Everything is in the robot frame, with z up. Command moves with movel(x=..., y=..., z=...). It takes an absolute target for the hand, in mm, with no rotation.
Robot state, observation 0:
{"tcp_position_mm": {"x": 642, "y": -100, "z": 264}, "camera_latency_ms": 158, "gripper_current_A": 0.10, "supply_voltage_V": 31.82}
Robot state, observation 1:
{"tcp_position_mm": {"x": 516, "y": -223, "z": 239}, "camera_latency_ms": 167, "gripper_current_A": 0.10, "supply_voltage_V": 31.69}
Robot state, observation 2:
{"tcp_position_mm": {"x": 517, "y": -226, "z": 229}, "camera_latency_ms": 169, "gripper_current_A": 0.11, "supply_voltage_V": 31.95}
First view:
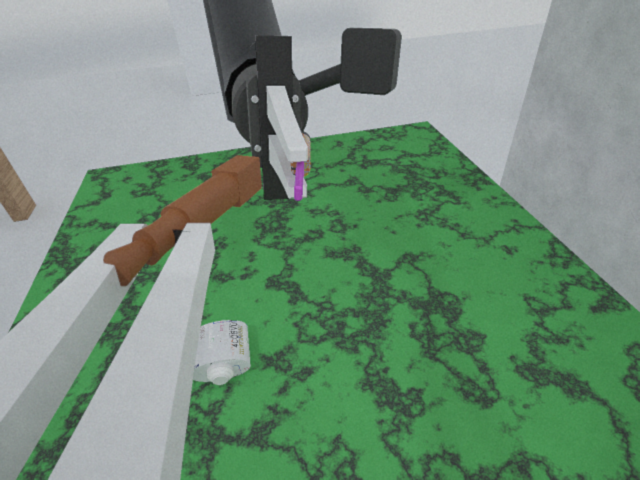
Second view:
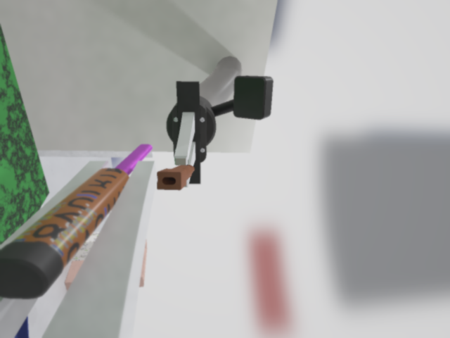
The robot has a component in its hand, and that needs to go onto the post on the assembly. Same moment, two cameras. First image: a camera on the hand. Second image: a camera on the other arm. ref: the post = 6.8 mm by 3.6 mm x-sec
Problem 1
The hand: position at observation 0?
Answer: {"x": 642, "y": -100, "z": 264}

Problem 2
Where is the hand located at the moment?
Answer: {"x": 517, "y": -226, "z": 229}

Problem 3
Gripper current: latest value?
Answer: 0.11 A
